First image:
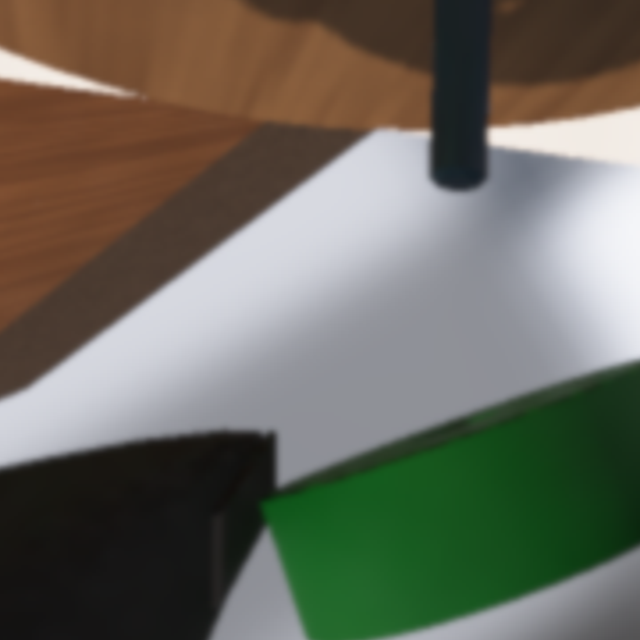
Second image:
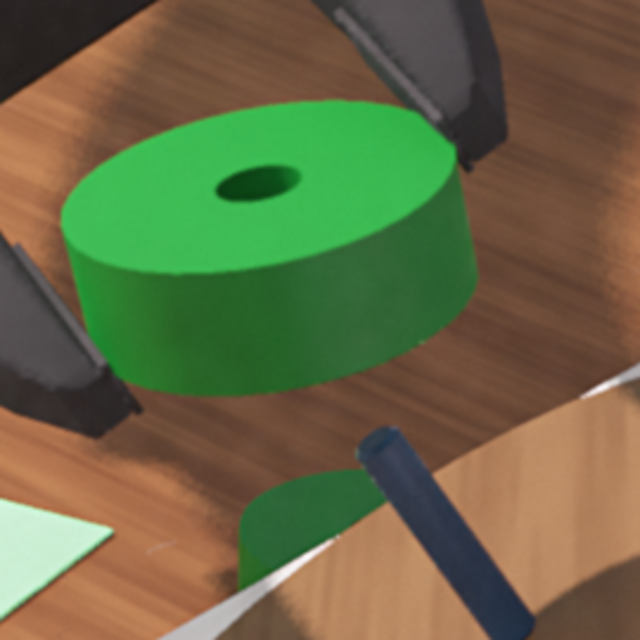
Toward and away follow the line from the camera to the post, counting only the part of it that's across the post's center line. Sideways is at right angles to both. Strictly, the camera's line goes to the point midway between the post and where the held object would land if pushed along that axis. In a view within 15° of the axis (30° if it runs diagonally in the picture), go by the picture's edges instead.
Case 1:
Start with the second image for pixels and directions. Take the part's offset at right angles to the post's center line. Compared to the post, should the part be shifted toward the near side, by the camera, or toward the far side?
Toward the far side, 11.5 mm.
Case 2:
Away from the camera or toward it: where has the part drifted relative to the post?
Toward it
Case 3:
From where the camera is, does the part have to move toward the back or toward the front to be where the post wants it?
back
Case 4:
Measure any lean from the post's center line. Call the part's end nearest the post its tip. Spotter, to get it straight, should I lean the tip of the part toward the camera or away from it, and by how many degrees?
Toward the camera, 9.4°
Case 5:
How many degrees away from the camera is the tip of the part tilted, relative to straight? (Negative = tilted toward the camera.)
9.4°
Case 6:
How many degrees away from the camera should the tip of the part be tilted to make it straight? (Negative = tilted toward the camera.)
-9.4°
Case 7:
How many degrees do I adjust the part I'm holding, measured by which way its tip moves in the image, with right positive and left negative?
21.5°
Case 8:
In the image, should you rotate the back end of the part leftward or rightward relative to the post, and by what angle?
Leftward, 21.5°
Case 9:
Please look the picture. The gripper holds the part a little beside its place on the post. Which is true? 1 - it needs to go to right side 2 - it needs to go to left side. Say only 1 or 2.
2
